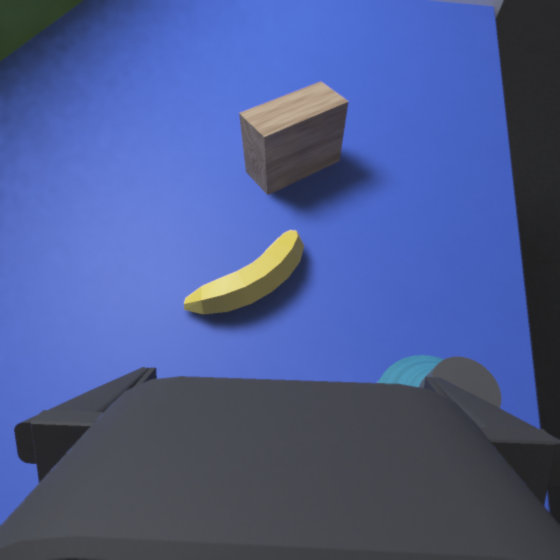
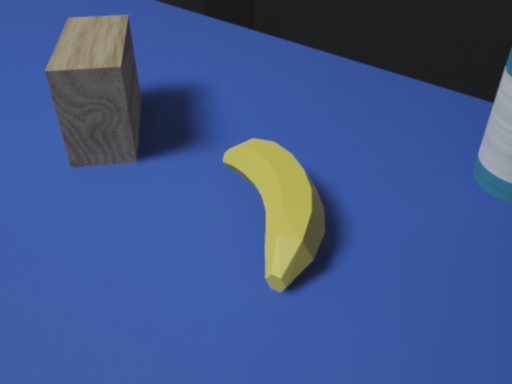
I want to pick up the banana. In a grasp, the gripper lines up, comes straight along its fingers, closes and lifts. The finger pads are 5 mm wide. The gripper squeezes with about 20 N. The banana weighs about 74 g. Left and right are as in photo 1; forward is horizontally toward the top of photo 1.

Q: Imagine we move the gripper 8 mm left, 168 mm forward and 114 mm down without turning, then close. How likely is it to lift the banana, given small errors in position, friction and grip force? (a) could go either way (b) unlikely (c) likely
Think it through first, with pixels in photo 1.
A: Open fingertips: (219, 235) and (334, 238)
Their height above the table: 27 mm
Way in: clear.
The fingers overlap it by 3 mm from their tips.
They meet a corner or a slope.
That's too steep for friction to hold.
Answer: b

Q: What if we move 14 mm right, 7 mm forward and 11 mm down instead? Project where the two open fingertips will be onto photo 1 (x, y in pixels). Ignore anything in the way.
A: (198, 363) and (444, 372)

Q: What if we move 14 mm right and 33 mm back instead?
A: (179, 466) and (487, 479)

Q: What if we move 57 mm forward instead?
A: (179, 257) and (398, 263)

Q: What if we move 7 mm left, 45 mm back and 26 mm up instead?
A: (70, 502) and (465, 520)

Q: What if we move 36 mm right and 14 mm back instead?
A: (244, 409) and (530, 420)

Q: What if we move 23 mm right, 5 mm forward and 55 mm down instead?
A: (232, 397) and (432, 404)

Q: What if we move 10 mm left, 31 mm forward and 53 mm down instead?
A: (177, 350) and (364, 356)
